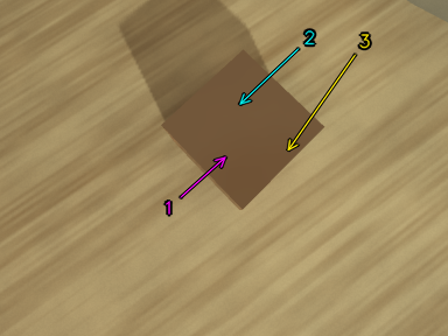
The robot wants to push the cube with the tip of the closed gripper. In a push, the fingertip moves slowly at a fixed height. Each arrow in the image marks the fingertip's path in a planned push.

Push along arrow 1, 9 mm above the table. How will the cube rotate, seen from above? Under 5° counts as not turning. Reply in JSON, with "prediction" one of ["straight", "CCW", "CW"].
{"prediction": "straight"}
